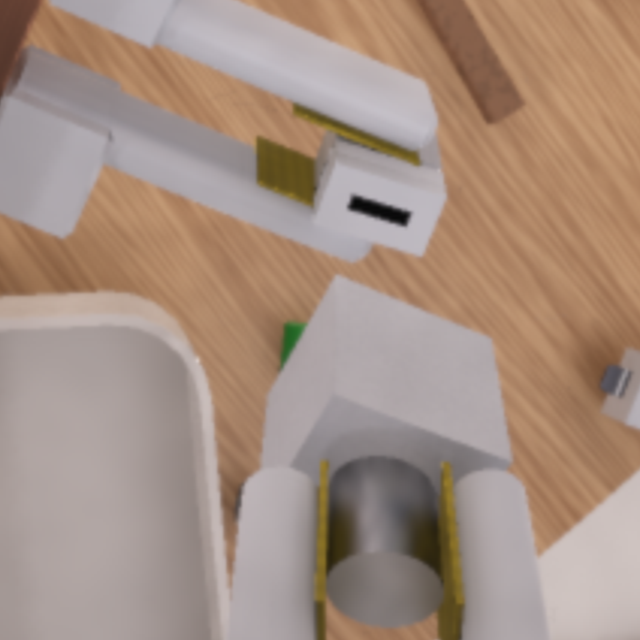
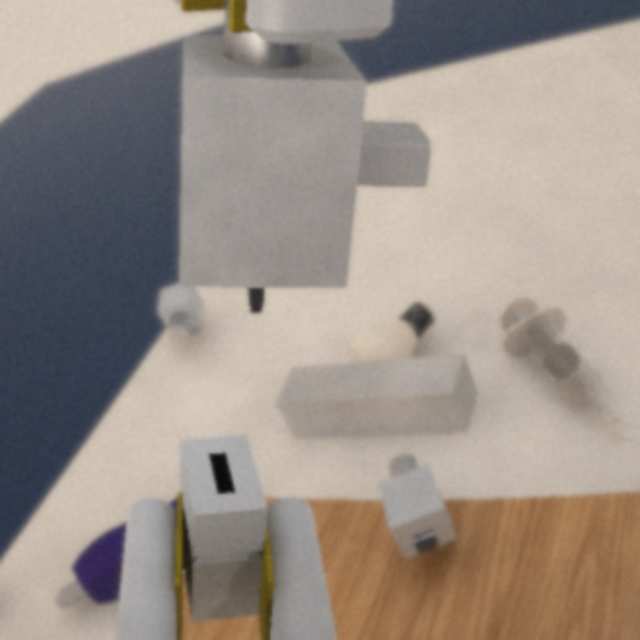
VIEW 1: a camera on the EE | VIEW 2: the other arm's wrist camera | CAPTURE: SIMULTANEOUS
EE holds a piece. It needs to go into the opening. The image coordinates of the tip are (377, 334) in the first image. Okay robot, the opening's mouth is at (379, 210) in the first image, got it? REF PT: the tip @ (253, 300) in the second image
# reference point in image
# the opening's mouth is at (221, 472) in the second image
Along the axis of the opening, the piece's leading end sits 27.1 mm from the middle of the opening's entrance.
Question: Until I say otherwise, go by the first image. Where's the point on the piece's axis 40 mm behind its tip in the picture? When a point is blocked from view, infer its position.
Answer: (384, 558)
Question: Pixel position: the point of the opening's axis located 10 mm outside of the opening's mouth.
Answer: (381, 245)
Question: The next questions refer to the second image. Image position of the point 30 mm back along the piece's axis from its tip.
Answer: (266, 57)
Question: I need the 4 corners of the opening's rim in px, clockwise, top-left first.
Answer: (208, 453), (225, 452), (236, 492), (217, 494)
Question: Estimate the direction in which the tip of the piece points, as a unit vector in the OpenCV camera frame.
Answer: [-0.02, 0.93, 0.37]
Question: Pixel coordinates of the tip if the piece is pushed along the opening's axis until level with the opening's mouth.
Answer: (244, 470)
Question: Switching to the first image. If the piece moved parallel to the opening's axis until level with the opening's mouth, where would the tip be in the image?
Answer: (373, 230)
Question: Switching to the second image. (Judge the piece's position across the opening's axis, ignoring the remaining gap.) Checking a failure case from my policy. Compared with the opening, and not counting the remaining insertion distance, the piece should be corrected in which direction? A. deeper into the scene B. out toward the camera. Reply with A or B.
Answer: B
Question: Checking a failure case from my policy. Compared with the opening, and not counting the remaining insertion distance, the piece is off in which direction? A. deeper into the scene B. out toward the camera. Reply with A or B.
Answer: A
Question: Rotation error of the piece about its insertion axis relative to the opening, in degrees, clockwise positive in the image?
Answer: +7.0
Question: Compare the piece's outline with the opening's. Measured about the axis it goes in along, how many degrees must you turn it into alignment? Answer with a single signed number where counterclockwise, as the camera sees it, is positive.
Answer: +7.0 degrees
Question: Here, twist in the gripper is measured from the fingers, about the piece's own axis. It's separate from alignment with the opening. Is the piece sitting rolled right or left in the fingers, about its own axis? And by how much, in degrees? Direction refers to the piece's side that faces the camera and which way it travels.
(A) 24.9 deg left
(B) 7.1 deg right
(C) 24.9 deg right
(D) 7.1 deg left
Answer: A
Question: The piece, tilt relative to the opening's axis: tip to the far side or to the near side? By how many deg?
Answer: Far side, 0.2 deg
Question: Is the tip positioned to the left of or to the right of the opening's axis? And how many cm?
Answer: Right, 0.31 cm
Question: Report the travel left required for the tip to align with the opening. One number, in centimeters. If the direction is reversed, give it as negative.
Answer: +0.31
